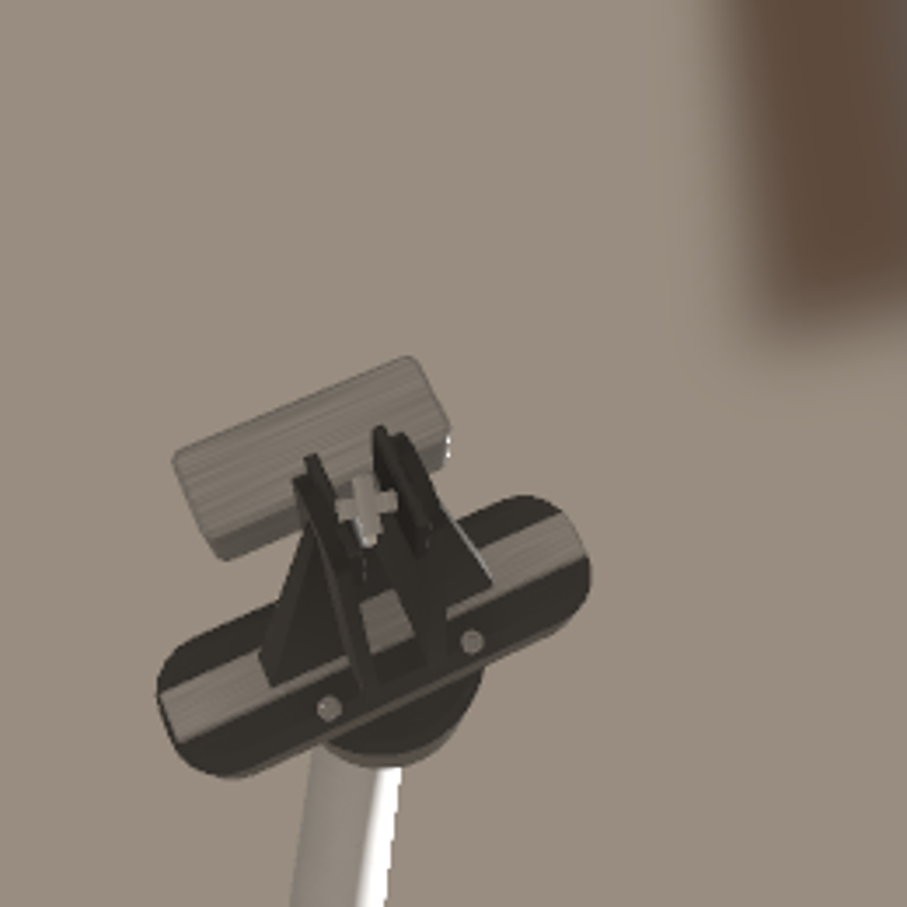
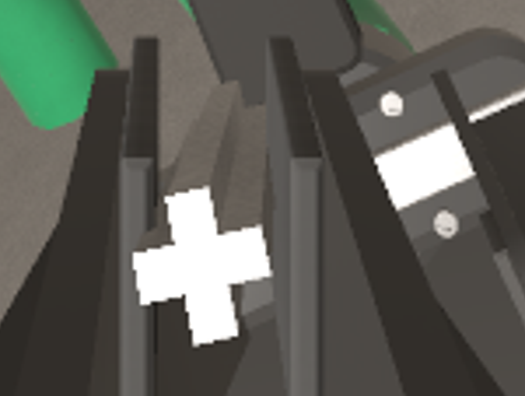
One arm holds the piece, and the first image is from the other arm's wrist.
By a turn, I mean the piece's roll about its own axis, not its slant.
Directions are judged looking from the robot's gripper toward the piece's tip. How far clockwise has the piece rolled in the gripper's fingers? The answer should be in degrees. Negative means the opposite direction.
-13

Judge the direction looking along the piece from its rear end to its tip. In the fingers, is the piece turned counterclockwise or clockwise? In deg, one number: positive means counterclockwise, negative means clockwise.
13

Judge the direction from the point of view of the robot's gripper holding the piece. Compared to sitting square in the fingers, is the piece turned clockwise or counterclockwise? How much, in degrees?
13° counterclockwise
